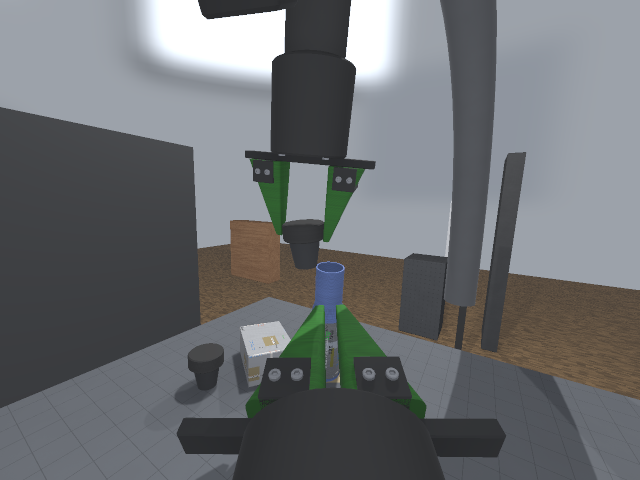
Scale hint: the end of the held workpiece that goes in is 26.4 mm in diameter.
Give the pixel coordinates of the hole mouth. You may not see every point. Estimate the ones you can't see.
(330, 267)
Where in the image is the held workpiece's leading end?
(306, 265)
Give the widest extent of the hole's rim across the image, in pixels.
26
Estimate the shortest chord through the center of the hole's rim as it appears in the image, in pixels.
10
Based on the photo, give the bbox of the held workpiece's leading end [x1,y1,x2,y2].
[295, 262, 317, 269]
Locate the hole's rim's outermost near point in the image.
(330, 272)
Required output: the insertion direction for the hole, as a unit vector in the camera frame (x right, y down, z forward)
[-0.03, 0.95, 0.32]
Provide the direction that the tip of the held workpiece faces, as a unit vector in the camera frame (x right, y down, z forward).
[0.06, 0.96, 0.26]
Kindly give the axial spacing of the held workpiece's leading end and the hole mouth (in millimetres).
15.4
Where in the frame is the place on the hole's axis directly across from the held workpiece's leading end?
(331, 253)
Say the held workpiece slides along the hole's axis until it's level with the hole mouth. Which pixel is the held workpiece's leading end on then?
(305, 280)
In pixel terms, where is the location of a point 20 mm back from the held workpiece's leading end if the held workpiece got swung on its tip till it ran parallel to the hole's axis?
(306, 244)
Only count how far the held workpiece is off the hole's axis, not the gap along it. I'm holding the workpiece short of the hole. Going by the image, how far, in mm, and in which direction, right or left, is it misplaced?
23.6 mm, left
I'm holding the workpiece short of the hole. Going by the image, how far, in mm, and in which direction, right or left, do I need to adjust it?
23.6 mm, right
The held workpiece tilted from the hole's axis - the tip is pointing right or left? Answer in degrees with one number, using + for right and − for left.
5
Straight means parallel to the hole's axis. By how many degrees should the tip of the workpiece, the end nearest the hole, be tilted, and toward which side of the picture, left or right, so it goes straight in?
5° to the left
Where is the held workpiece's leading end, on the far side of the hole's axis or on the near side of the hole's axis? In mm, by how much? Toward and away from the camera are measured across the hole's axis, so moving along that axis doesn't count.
Hard to tell from this view: somewhere between 37.0 mm to the near side and 26.0 mm to the near side. A closer look or another angle would help.
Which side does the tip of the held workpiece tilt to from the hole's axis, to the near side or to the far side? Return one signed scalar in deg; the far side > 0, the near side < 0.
-3
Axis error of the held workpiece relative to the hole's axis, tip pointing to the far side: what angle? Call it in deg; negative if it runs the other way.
-3
